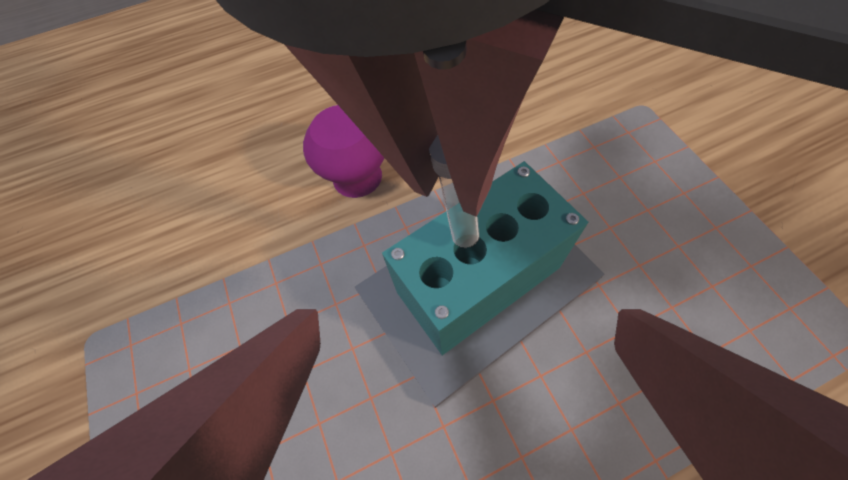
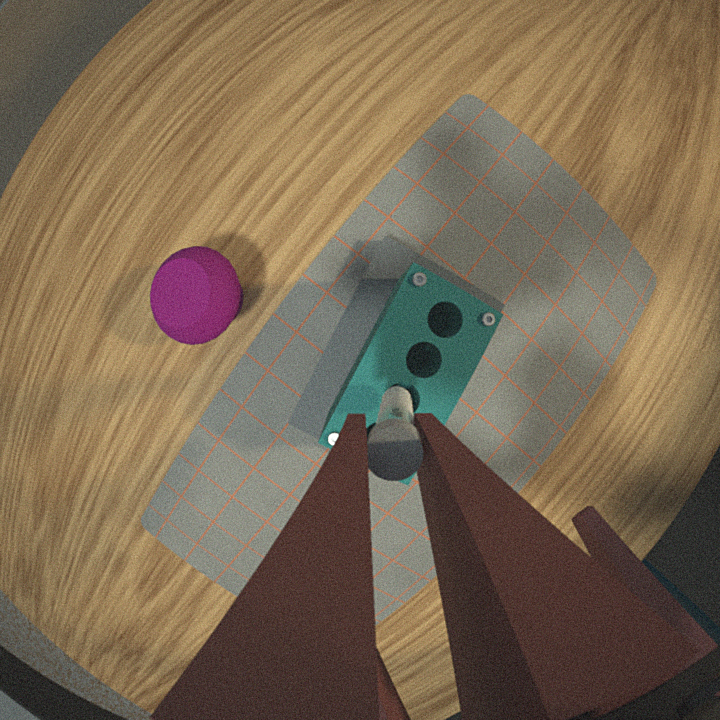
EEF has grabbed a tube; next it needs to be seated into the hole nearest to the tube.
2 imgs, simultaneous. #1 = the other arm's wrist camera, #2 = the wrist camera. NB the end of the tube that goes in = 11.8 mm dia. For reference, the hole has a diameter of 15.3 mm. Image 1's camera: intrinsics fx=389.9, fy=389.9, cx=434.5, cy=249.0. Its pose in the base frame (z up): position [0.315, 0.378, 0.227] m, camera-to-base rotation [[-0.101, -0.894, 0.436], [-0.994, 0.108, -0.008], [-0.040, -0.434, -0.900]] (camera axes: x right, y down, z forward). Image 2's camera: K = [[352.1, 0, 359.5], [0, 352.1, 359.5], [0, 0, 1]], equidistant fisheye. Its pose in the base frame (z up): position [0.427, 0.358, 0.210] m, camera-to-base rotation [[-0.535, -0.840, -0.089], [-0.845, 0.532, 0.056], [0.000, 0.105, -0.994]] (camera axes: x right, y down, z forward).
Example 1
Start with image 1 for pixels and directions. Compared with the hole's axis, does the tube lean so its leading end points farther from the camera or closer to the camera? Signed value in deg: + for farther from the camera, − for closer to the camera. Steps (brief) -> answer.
Leading end at [465, 236]
20 mm back along its center line: [461, 211]
If it were straight, that would be at [467, 213]
The difference has a component of 1.2 px farther from the camera
At about 2.17 px/mm, that's 1.2 / 2.17 = 0.6 mm
Its tail end leans asin(0.6 / 20) = 2° that way, so its leading end points closer to the camera
Answer: -2
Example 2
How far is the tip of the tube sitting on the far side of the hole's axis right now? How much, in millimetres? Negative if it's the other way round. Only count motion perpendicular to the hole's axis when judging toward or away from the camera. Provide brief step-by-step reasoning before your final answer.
Image 1: leading end at [465, 236], hole at [470, 249]
Image 2: leading end at [396, 400], hole at [402, 400]
Let g be the gap along the axis, d the offset away from image 1's camera, and s the offset to the right in image 1
s ≈ -2.4 mm
In image 1 it looks 5.4 mm out along the axis: 0.44 g + 0.9 d + 0.01 s = 5.4
In image 2 it looks -0.9 mm out along the axis: 0.25 g - 0.96 d + 0.14 s = -0.9
Solving: g = 7.3 mm, d = 2.5 mm
Answer: 2.5
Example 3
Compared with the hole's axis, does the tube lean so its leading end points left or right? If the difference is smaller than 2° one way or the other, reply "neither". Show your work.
Leading end at [465, 236]
20 mm back along its center line: [461, 211]
If it were straight, that would be at [467, 213]
The difference has a component of 5.6 px left
At about 2.53 px/mm, that's 5.6 / 2.53 = 2.2 mm
Its tail end leans asin(2.2 / 20) = 6° that way, so its leading end points right
Answer: Right
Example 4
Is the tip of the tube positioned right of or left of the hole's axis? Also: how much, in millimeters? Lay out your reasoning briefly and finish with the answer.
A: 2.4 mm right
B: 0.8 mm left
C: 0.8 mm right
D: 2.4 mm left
Leading end at [465, 236], hole at [470, 249]
Gap along the axis ≈ 7.3 mm
Pushed straight in, it lands at [465, 244]
Its miss has a component of 5.3 px left
Scale that way ≈ 2.2 px/mm
Offset = 5.3 / 2.2 = 2.4 mm
Answer: D
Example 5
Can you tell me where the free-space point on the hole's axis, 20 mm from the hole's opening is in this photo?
[472, 227]
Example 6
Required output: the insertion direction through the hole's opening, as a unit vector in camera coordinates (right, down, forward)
[0.04, 0.43, 0.90]
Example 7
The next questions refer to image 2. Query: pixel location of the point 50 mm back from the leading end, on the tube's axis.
[394, 444]
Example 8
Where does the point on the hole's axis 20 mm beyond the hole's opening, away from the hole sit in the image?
[408, 412]
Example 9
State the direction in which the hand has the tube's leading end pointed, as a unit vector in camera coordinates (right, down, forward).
[0.11, -0.12, 0.99]
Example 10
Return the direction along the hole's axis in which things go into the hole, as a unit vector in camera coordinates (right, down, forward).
[0.00, -0.11, 0.99]
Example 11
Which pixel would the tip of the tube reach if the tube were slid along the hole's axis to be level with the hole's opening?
[394, 396]
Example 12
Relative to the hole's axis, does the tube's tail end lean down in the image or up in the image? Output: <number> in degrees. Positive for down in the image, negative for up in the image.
1
